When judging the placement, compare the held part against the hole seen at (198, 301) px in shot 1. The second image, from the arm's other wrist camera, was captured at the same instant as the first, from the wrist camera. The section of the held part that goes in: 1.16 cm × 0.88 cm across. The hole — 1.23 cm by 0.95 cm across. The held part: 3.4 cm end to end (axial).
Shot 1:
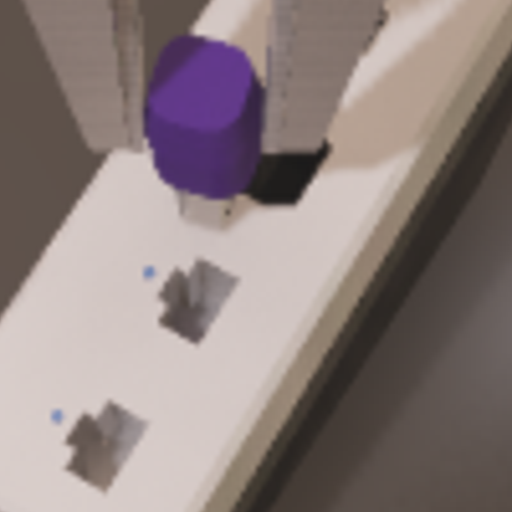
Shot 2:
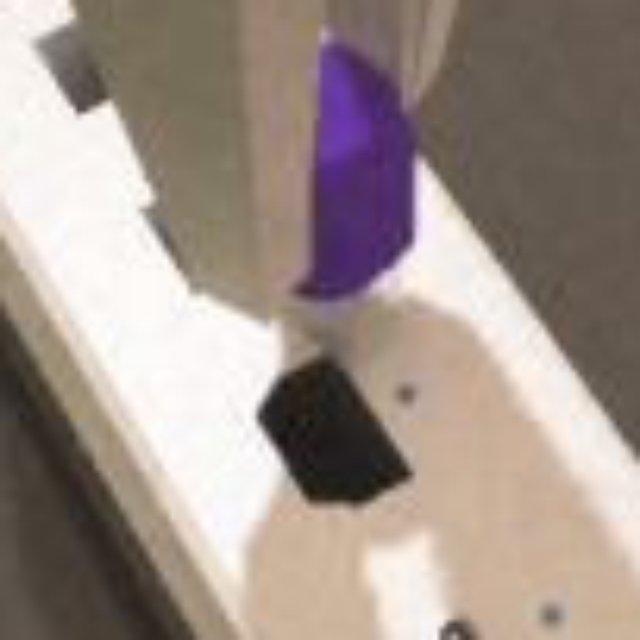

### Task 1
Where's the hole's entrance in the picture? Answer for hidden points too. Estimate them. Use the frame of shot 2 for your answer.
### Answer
[197, 236]
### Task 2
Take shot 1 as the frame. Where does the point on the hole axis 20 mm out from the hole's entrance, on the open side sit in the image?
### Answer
[193, 246]
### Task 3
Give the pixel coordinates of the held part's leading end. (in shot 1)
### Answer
[213, 193]
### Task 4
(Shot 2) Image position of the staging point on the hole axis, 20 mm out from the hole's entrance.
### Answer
[179, 120]
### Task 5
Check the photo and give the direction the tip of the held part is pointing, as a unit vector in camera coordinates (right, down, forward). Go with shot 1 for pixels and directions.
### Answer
[0.06, 0.14, 0.99]
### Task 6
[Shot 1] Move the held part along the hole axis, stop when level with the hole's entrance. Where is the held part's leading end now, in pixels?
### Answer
[214, 194]
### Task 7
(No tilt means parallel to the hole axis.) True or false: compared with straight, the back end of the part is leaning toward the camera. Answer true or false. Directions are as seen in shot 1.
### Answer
true
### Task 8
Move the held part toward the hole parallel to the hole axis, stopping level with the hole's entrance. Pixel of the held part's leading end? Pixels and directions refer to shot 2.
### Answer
[336, 324]
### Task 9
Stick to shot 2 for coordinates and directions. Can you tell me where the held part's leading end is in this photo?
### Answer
[336, 321]
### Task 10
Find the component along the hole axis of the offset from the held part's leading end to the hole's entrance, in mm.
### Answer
1
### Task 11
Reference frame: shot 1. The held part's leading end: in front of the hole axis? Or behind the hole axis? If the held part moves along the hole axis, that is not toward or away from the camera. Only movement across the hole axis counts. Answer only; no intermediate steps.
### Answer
behind
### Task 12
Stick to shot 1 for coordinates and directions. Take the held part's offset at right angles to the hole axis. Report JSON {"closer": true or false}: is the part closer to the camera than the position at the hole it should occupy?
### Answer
{"closer": false}
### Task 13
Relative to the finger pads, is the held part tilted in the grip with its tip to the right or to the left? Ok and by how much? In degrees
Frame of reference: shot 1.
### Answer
3° right
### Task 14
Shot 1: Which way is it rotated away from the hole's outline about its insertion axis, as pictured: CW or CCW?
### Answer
CCW
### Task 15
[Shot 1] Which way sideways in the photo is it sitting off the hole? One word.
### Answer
right
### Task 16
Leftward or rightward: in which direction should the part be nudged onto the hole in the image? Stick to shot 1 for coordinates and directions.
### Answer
Leftward
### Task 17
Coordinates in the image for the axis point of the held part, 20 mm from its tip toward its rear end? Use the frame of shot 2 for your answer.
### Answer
[325, 199]
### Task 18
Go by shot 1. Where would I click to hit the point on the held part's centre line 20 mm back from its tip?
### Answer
[206, 132]
